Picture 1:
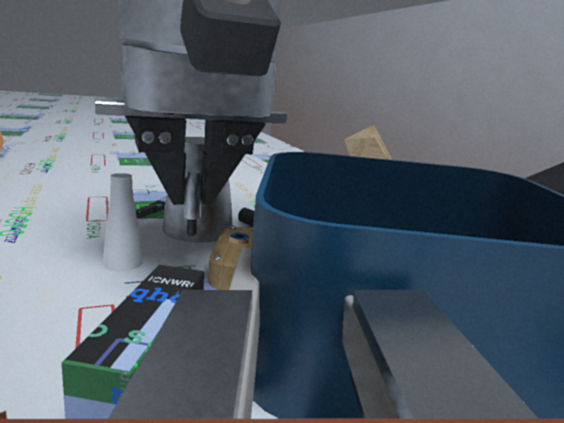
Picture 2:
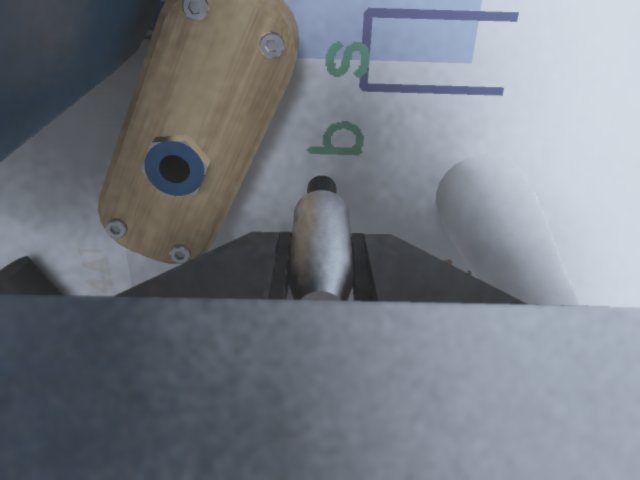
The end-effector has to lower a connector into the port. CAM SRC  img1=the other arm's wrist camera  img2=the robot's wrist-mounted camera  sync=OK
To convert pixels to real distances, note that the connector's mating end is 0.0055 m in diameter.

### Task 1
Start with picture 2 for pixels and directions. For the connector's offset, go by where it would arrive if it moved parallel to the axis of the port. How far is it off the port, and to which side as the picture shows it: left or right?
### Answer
27.5 mm to the right
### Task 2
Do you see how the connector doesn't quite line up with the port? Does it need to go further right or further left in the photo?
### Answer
It needs to go further left.
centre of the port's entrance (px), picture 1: (239, 236)
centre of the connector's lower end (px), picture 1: (191, 234)
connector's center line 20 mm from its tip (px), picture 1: (192, 201)
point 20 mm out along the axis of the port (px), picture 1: (241, 203)
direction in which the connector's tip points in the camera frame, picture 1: [-0.08, 0.95, 0.29]
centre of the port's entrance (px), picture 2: (174, 169)
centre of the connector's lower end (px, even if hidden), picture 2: (321, 186)
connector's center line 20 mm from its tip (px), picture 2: (321, 242)
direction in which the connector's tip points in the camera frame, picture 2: [0.01, -0.51, 0.86]
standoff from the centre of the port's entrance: 1.6 mm
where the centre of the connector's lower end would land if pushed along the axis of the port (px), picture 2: (321, 182)
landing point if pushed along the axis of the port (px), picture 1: (191, 237)
